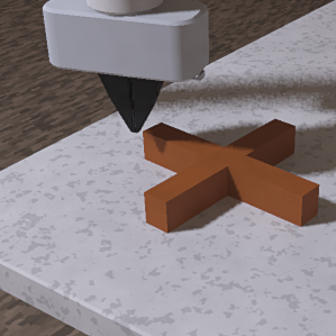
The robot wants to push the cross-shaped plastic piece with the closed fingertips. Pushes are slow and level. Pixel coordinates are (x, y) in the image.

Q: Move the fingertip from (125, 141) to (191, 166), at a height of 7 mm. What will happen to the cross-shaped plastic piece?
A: It slides along with almost no turn.

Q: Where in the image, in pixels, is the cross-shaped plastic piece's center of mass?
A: (226, 170)

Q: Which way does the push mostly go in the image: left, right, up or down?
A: right
